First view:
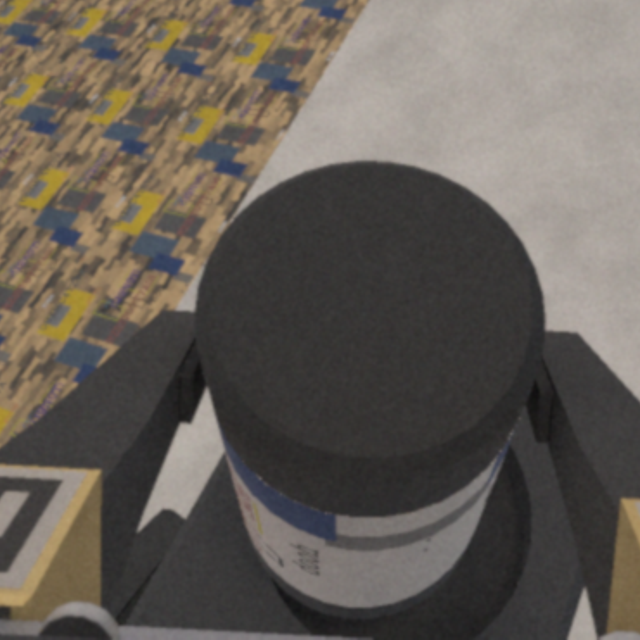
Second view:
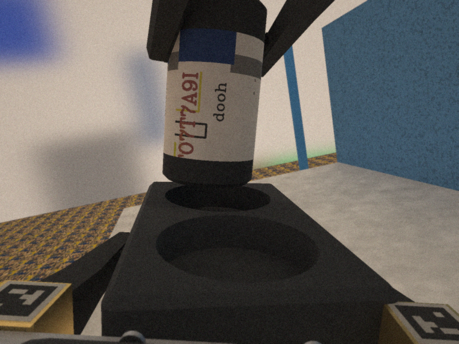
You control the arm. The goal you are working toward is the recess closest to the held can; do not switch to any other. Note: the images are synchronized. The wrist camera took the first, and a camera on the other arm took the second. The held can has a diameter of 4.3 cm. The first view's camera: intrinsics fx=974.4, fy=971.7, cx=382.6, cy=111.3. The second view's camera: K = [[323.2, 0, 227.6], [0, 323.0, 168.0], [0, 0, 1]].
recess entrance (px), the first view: [395, 509]
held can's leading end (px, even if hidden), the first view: [360, 493]
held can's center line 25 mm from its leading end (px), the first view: [363, 447]
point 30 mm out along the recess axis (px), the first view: [397, 457]
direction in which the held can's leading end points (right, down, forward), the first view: [-0.03, 0.61, 0.79]
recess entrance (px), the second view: [218, 195]
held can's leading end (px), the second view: [207, 178]
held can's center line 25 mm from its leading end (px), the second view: [210, 127]
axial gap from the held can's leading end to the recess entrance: 9.0 mm
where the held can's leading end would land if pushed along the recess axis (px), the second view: [206, 196]
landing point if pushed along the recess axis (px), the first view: [361, 507]
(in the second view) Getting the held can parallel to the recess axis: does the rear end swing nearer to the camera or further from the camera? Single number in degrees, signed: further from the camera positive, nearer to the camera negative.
-1
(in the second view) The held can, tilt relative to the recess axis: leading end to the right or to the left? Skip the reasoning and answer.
left
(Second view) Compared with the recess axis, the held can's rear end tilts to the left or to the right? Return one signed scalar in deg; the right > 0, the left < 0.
2
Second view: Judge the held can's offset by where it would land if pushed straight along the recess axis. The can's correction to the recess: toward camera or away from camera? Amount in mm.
Away from camera, 3.1 mm.
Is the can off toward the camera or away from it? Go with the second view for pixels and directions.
toward
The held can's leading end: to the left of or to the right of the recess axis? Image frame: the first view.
left
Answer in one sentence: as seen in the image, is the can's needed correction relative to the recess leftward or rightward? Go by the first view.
Its needed correction is rightward.
